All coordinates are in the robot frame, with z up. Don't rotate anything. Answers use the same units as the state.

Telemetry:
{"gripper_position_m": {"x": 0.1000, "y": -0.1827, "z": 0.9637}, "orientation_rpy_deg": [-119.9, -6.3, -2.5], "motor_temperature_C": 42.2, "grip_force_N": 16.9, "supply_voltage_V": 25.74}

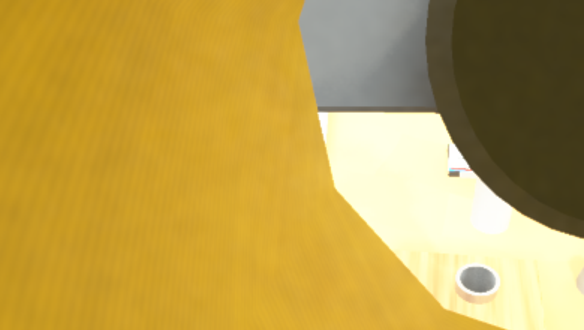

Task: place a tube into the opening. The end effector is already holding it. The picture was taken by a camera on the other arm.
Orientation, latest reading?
[-119.9, -6.3, -2.5]
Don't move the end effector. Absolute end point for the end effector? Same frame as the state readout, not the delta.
{"x": 0.1000, "y": -0.1827, "z": 0.9637}
